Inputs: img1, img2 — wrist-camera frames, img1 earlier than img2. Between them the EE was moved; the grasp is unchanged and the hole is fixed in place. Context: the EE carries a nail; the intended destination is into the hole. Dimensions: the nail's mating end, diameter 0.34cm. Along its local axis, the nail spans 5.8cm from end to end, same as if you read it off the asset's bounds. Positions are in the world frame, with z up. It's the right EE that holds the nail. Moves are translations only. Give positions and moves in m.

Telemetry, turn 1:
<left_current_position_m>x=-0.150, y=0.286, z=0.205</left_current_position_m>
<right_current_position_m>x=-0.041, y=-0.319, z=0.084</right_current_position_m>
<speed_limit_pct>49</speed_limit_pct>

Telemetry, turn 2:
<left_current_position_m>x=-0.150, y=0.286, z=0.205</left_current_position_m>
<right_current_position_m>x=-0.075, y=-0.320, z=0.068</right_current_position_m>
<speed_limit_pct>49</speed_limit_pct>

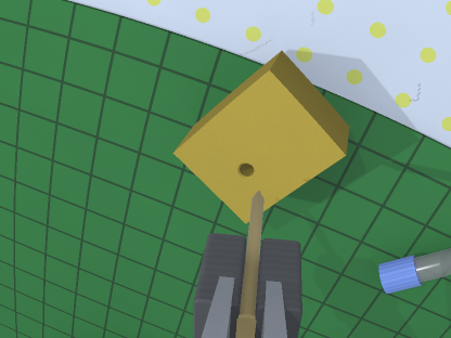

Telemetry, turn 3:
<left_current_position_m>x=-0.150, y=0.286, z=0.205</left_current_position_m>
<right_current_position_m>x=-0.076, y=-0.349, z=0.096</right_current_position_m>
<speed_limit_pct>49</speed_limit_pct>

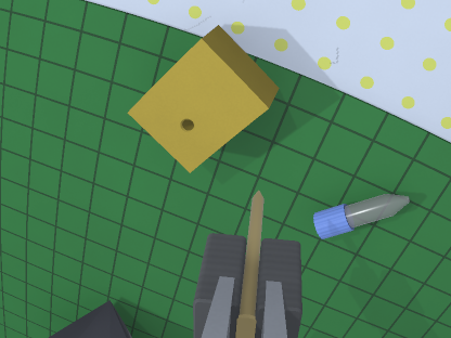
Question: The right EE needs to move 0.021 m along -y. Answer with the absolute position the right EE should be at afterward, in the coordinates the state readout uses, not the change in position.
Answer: x=-0.076, y=-0.370, z=0.096
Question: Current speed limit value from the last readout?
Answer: 49%
